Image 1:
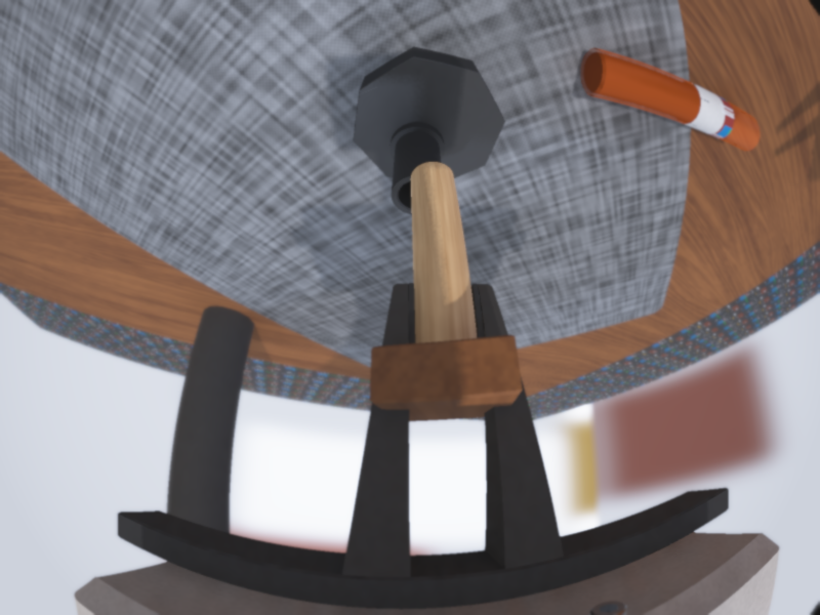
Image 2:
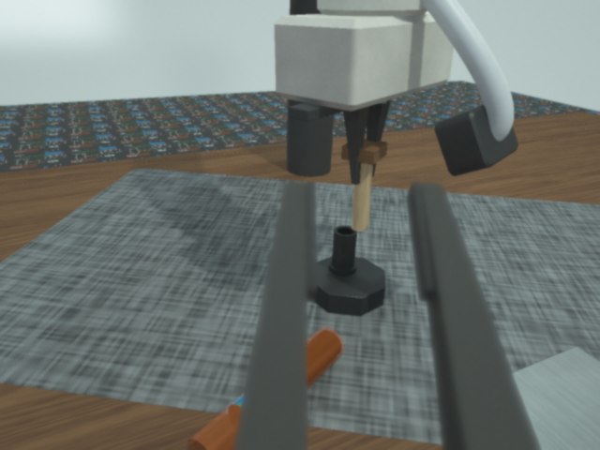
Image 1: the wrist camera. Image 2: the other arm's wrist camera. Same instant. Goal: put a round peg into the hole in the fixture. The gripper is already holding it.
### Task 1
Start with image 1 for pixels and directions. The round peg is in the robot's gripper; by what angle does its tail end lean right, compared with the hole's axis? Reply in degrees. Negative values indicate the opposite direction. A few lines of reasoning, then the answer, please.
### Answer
Tip at (432, 178)
50 mm back along its center line: (446, 350)
If it were straight, that would be at (439, 348)
The difference has a component of 7.6 px right
At about 5.26 px/mm, that's 7.6 / 5.26 = 1.4 mm
Its tail end leans asin(1.4 / 50) = 2° that way, so its tip points left
Final answer: 2

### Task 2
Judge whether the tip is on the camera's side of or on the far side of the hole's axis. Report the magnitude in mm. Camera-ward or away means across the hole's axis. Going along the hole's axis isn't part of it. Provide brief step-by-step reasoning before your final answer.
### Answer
Image 1: tip at (432, 178), hole at (417, 196)
Image 2: tip at (360, 227), hole at (345, 230)
Let g be the gap along the axis, d the offset away from image 1's camera, and s the offset to the right in image 1
s ≈ 4.6 mm
In image 1 it looks -5.1 mm out along the axis: 0.65 g + 0.76 d - 0.02 s = -5.1
In image 2 it looks 10.0 mm across the axis (right is positive): -0.86 d - 0.51 s = 10.0
Solving: g = 9.1 mm, d = -14.4 mm
Final answer: Camera's side, 14.4 mm

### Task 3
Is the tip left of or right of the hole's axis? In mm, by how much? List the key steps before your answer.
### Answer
Tip at (432, 178), hole at (417, 196)
Gap along the axis ≈ 9.1 mm
Pushed straight in, it lands at (431, 160)
Its miss has a component of 14.5 px right
Scale that way ≈ 3.18 px/mm
Offset = 14.5 / 3.18 = 4.6 mm
Final answer: Right, 4.6 mm

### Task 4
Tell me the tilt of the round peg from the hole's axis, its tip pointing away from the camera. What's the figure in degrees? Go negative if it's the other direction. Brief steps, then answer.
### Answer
Tip at (432, 178)
50 mm back along its center line: (446, 350)
If it were straight, that would be at (439, 348)
The difference has a component of 2.0 px away from the camera
At about 1.96 px/mm, that's 2.0 / 1.96 = 1.0 mm
Its tail end leans asin(1.0 / 50) = 1° that way, so its tip points towards the camera
Final answer: -1
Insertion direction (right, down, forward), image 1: [0.03, -0.87, 0.49]
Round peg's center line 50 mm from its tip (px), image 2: (363, 160)
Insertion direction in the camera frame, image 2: [-0.03, 0.90, 0.43]
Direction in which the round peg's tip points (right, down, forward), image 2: [0.00, 0.90, 0.44]
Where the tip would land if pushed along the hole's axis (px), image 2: (358, 238)

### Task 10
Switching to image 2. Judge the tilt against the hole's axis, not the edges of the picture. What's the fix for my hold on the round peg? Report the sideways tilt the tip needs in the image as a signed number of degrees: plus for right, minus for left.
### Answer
-2°

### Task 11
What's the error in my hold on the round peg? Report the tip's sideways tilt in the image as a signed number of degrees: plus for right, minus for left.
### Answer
2°

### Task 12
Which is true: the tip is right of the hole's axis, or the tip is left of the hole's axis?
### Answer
Right

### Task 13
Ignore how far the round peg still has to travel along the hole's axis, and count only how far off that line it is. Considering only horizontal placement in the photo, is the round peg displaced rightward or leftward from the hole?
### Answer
It's displaced rightward.

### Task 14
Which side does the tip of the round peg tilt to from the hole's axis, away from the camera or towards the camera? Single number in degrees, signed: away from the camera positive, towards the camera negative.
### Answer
1
